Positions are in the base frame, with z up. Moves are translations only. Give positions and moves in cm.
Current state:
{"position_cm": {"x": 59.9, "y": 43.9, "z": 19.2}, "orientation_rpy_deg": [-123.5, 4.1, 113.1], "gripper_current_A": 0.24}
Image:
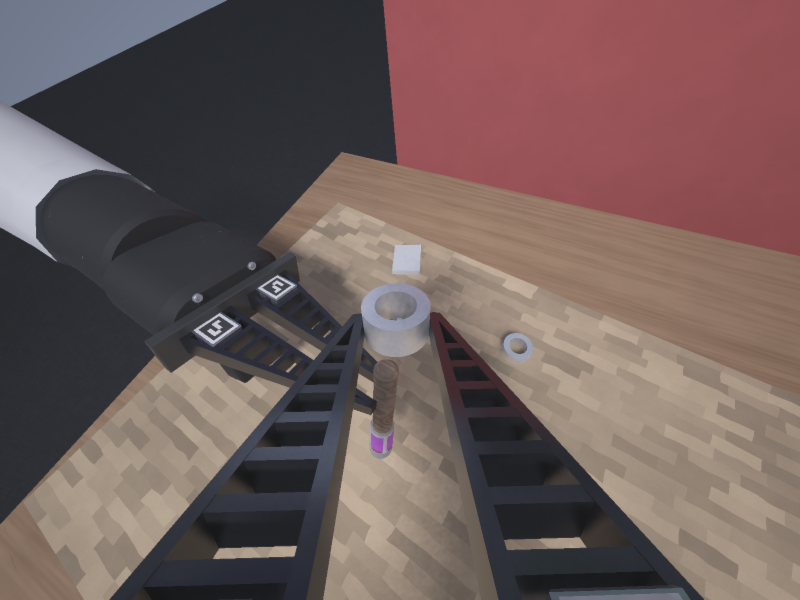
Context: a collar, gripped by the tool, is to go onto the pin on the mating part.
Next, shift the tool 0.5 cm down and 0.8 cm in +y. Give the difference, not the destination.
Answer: {"x": 0.0, "y": 0.8, "z": -0.5}
